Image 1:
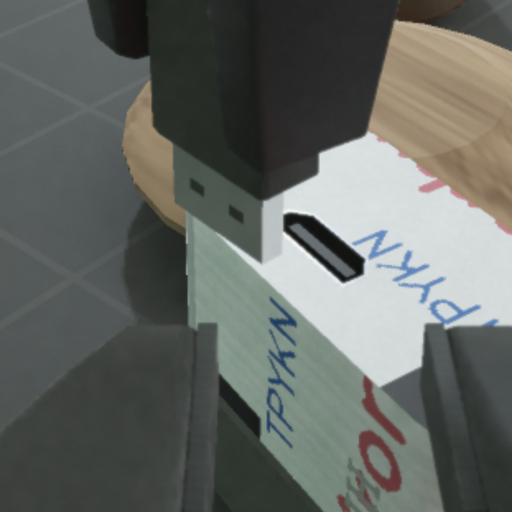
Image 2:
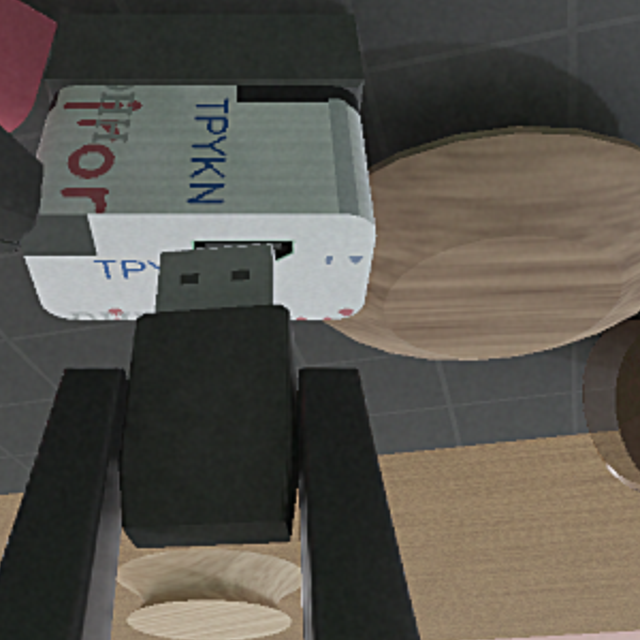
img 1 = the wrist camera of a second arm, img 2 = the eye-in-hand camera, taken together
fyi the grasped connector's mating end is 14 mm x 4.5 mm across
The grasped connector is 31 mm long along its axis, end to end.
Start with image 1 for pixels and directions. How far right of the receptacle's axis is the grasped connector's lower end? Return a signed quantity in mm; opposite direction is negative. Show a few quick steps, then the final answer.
Tip at [233, 226], receptacle at [321, 243]
Gap along the axis ≈ 9.9 mm
Pushed straight in, it lands at [233, 300]
Its miss has a component of 86.8 px left
Scale that way ≈ 8.99 px/mm
Offset = 86.8 / 8.99 = 9.7 mm
=> -9.7
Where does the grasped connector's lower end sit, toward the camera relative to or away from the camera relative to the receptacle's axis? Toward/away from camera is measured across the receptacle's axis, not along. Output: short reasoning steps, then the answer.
Image 1: tip at [233, 226], receptacle at [321, 243]
Image 2: tip at [219, 256], receptacle at [243, 250]
Let g be the gap along the axis, d the offset away from image 1's camera, and s the offset to the right in image 1
s ≈ -9.7 mm
In image 1 it looks 1.3 mm out along the axis: 0.79 g + 0.61 d + 0.03 s = 1.3
In image 2 it looks -3.0 mm across the axis (right is positive): 0.82 d - 0.57 s = -3.0
Solving: g = 10.0 mm, d = -10.4 mm
=> Toward
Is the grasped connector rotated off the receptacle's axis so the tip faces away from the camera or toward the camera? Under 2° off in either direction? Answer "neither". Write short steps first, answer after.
Tip at [233, 226]
10 mm back along its center line: [233, 144]
If it were straight, that would be at [233, 144]
The difference has a component of 0.0 px toward the camera
At about 5.48 px/mm, that's 0.0 / 5.48 = 0.0 mm
Its back end leans asin(0.0 / 10) = 0° that way
=> neither
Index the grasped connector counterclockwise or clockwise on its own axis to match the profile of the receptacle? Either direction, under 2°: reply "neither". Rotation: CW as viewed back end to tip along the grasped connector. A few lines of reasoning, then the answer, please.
Across its tip, its midline runs from [216, 234] to [249, 217]
Matched to the receptacle, that would run from [214, 233] to [251, 219]
So it's rolled about 7° counterclockwise
=> Clockwise
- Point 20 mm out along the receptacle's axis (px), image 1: [328, 93]
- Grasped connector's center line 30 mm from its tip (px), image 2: [208, 525]
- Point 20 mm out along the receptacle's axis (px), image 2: [241, 385]
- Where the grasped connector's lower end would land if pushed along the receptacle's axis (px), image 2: [221, 192]
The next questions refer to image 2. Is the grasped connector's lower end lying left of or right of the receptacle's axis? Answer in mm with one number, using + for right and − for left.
-3.2
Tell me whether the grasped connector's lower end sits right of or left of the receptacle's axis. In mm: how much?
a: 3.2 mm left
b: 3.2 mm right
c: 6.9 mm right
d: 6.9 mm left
a
